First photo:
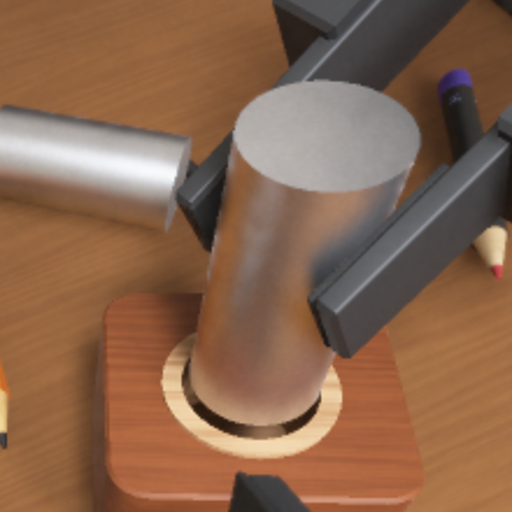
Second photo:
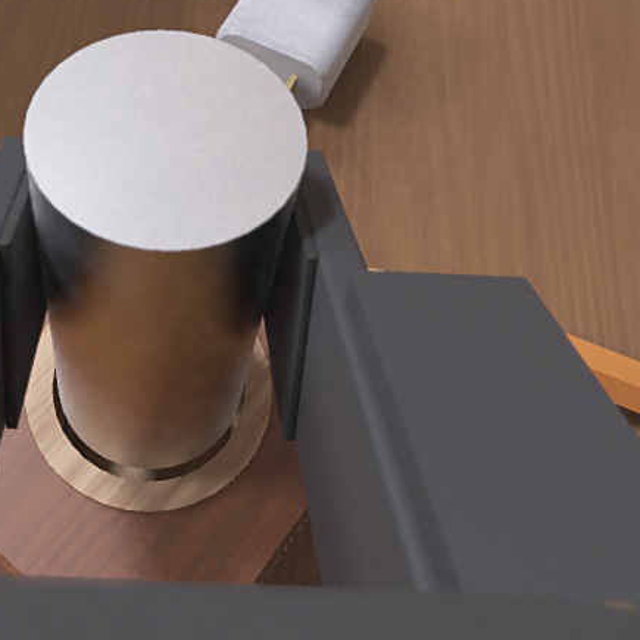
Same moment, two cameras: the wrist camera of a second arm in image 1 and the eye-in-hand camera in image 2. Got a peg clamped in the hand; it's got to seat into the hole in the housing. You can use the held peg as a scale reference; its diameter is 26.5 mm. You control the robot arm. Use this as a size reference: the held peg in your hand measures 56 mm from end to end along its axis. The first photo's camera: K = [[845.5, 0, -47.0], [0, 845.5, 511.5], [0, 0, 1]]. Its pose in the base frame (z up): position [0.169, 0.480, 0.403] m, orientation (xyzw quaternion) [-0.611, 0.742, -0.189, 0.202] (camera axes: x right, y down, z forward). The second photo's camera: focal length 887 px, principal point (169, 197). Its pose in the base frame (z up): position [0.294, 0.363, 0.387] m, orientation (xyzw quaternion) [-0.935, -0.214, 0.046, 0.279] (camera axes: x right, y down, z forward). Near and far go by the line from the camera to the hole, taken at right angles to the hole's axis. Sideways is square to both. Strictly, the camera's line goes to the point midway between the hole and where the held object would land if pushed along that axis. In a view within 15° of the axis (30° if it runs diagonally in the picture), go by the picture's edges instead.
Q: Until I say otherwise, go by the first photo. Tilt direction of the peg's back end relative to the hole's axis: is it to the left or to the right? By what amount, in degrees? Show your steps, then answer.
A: Tip at (254, 374)
50 mm back along its center line: (315, 168)
If it were straight, that would be at (328, 163)
The difference has a component of 11.2 px to the left
At about 6.63 px/mm, that's 11.2 / 6.63 = 1.7 mm
Its back end leans asin(1.7 / 50) = 2° that way, so its tip points to the right
Answer: 2° left
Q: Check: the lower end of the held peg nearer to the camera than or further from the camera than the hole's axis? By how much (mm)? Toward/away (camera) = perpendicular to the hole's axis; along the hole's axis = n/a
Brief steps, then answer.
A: The first photo: tip at (254, 374), hole at (250, 385)
The second photo: tip at (150, 378), hole at (148, 384)
Let g be the gap along the axis, d the offset away from the first photo's camera, and s the offset to the right in the first photo
s ≈ 0.0 mm
In the first photo it looks 2.4 mm out along the axis: 0.67 g + 0.74 d = 2.4
In the second photo it looks 0.8 mm out along the axis: 0.36 g - 0.79 d - 0.49 s = 0.8
Solving: g = 3.1 mm, d = 0.4 mm
Answer: 0.4 mm further
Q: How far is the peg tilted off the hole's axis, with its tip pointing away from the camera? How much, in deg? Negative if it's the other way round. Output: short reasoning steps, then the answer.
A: Tip at (254, 374)
50 mm back along its center line: (315, 168)
If it were straight, that would be at (328, 163)
The difference has a component of 7.1 px nearer to the camera
At about 4.03 px/mm, that's 7.1 / 4.03 = 1.8 mm
Its back end leans asin(1.8 / 50) = 2° that way, so its tip points further from the camera
Answer: 2
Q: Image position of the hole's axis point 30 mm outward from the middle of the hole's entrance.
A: (288, 276)
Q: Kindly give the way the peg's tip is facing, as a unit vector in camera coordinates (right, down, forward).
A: [0.11, 0.51, 0.85]
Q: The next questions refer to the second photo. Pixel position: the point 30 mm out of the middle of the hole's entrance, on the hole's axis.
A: (152, 292)
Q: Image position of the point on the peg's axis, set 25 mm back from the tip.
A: (155, 293)
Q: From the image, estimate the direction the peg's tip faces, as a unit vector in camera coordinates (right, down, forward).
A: [-0.04, 0.58, 0.81]
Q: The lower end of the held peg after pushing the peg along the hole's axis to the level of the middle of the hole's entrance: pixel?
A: (149, 386)
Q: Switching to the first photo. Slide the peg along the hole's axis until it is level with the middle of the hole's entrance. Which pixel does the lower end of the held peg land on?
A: (251, 384)
